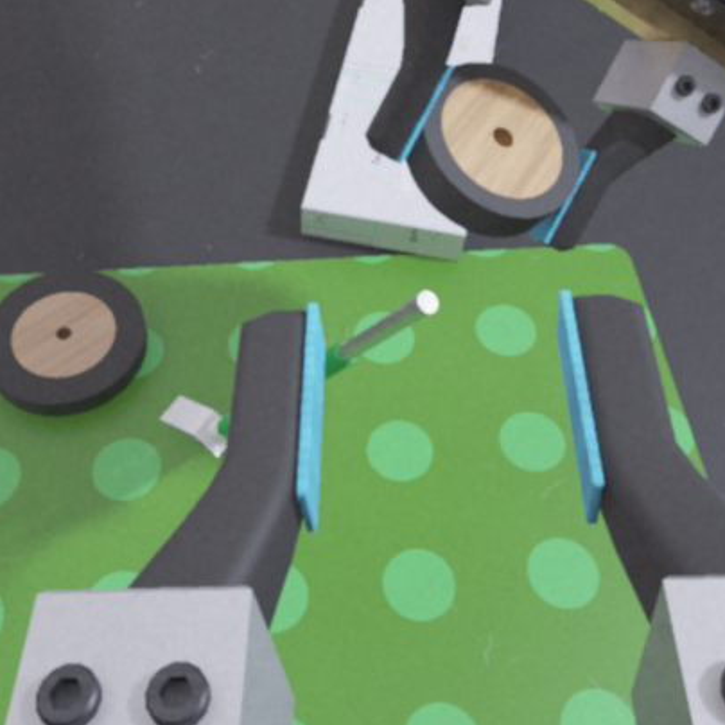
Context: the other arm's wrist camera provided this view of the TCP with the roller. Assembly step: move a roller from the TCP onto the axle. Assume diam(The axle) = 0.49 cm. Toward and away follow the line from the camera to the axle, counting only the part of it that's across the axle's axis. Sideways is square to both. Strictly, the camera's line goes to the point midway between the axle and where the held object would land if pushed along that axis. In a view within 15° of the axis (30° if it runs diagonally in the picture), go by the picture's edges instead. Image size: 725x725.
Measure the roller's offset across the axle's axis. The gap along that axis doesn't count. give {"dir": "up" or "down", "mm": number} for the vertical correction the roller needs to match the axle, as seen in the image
{"dir": "down", "mm": 19}
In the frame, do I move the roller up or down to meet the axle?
down
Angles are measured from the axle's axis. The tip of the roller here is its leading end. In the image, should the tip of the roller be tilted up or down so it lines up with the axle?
up
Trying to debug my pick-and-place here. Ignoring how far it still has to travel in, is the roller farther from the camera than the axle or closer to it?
Farther
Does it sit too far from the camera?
Yes.
